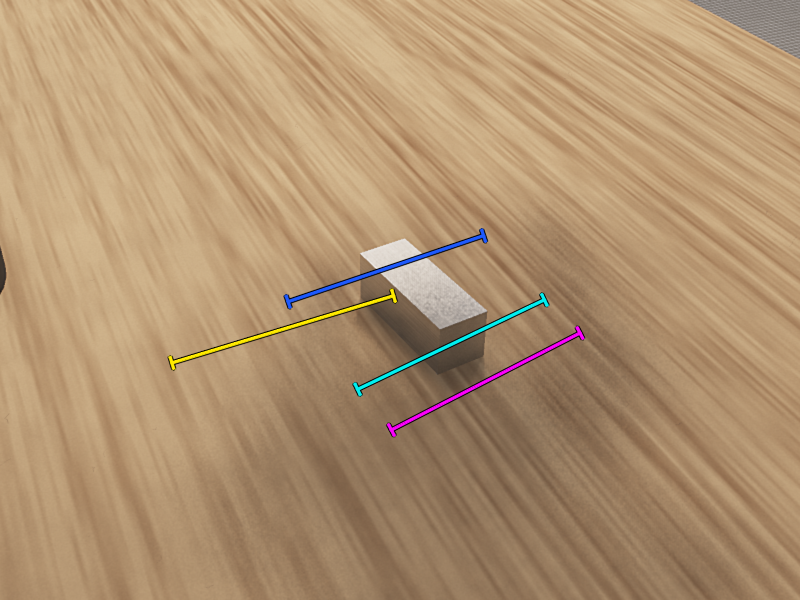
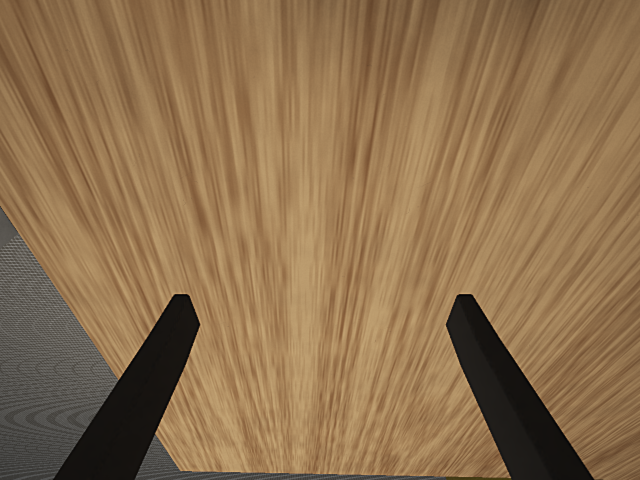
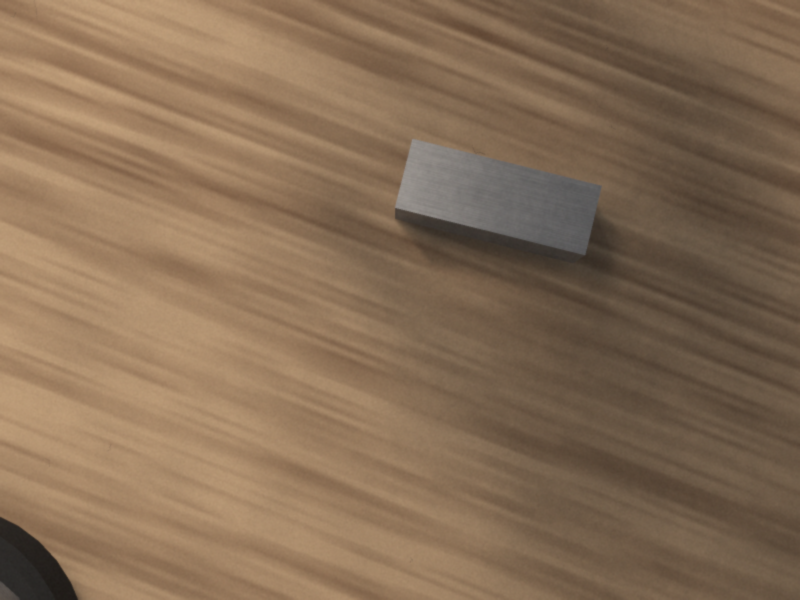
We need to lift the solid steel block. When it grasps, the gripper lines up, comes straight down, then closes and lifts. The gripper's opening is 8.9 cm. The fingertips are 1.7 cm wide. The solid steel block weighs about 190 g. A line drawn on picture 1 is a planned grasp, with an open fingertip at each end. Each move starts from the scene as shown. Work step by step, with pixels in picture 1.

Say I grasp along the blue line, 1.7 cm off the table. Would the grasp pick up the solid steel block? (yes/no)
Open fingertips: (288, 301) and (483, 235)
Way in: clear.
The fingers overlap it by 0.4 cm from their tips.
Width at the pads: 2.0 cm
Once gripped, the pads press on it head-on.
Weight: about 190 g
Center of mass: (420, 303), 1.9 cm horizontally from the middle of where it's gripped
The pads can hold that.
Answer: yes

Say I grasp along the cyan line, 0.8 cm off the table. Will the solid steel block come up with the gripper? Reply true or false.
Open fingertips: (357, 389) and (544, 299)
Way in: clear.
The fingers overlap it by 1.4 cm from their tips.
Width at the pads: 2.1 cm
Once gripped, the pads press on it head-on.
Weight: about 190 g
Center of mass: (420, 303), 2.4 cm horizontally from the middle of where it's gripped
The pads can hold that.
Answer: true
